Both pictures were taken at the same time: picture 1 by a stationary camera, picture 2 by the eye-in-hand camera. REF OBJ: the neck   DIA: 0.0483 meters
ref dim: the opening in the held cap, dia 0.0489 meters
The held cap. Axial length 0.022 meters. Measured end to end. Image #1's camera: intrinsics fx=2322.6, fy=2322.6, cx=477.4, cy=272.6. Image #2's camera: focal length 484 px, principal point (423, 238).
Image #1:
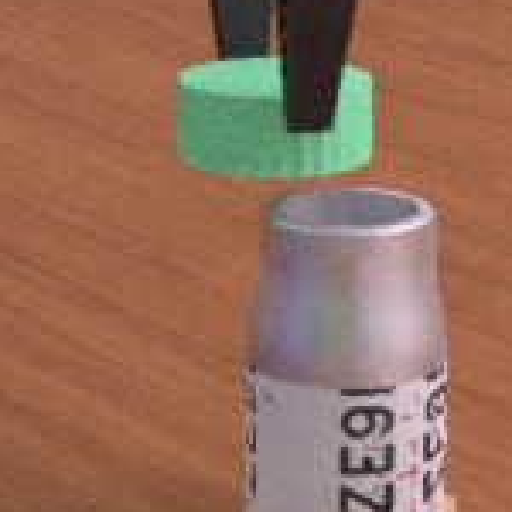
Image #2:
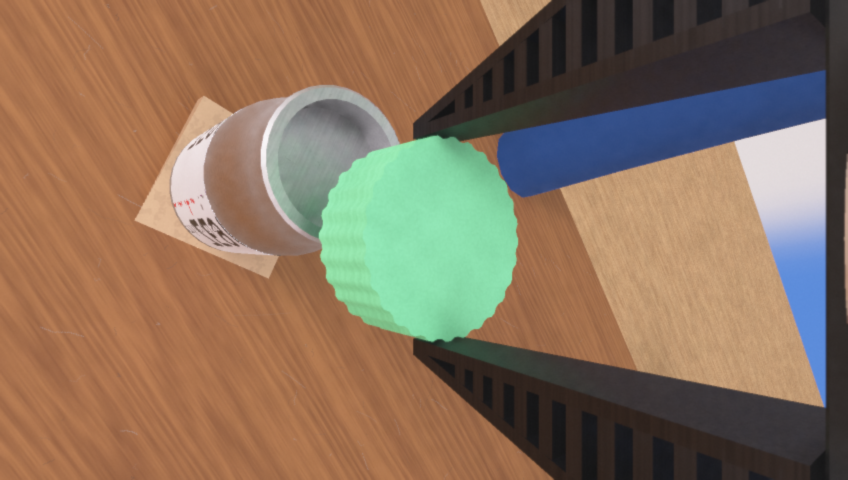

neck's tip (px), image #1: (348, 208)
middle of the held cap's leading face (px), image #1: (275, 154)
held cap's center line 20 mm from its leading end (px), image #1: (275, 84)
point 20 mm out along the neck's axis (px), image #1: (348, 137)
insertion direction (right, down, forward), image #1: [-0.03, 0.96, 0.29]
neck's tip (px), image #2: (341, 165)
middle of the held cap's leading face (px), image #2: (401, 238)
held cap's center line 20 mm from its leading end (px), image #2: (445, 238)
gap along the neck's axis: 11.2 mm
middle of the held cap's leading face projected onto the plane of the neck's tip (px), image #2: (381, 238)
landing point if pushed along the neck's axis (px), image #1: (275, 192)
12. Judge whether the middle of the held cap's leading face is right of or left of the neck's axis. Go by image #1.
left
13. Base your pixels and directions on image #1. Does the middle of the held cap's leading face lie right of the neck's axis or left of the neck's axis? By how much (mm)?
left, 20.4 mm
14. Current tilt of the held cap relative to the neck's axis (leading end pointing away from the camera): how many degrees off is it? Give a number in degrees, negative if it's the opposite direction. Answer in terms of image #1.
0
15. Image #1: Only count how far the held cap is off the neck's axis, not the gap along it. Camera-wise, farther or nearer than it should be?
Farther
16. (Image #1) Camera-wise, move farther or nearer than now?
Nearer
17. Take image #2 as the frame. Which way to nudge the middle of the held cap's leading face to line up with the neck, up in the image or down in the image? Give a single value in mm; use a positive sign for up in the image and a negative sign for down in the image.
23.6
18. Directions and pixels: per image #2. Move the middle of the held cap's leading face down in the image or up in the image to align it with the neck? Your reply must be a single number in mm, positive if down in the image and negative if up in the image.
-23.6
